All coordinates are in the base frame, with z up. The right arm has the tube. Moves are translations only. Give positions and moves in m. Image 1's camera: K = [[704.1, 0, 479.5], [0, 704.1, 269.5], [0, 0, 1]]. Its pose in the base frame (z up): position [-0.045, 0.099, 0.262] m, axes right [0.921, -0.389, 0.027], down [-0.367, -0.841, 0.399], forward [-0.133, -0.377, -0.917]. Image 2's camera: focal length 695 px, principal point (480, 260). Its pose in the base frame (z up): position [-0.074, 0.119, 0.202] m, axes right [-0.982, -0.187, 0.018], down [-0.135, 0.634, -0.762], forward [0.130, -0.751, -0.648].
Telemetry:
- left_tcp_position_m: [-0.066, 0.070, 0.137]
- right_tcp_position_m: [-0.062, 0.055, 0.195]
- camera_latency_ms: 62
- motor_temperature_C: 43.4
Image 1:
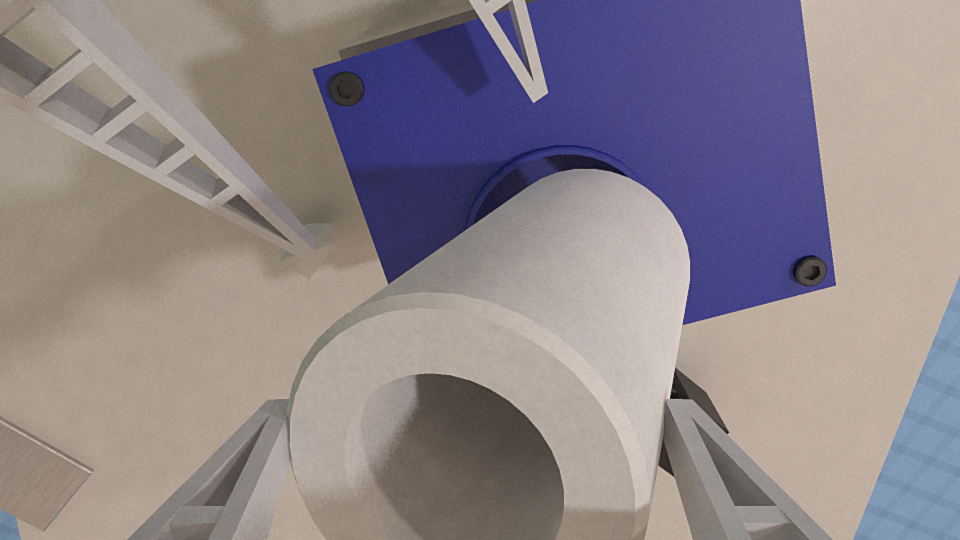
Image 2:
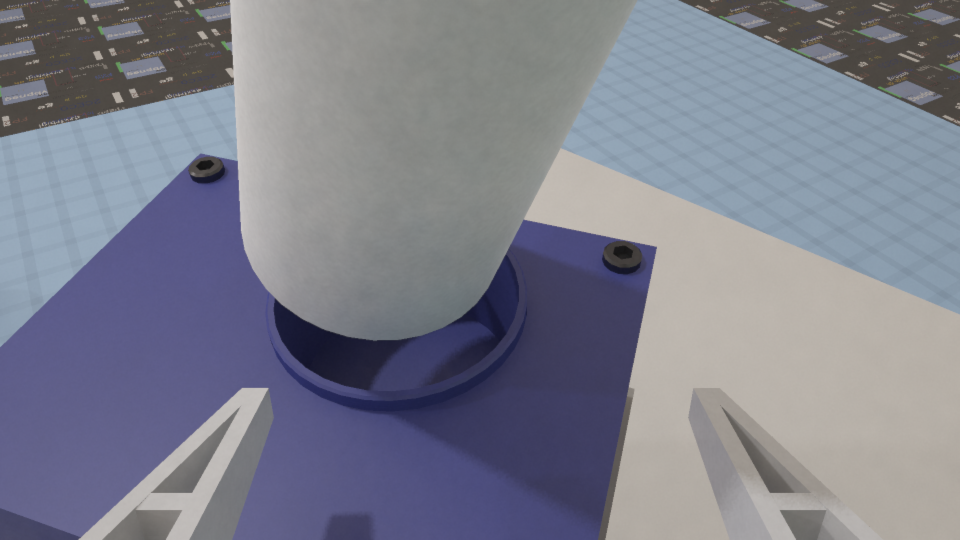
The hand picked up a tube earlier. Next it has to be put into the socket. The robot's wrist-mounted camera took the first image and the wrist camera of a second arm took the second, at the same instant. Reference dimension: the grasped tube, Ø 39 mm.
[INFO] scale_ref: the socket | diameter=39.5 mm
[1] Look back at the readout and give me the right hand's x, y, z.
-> [-0.062, 0.055, 0.195]
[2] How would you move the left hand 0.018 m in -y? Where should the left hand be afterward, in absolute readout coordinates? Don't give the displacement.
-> [-0.066, 0.052, 0.137]
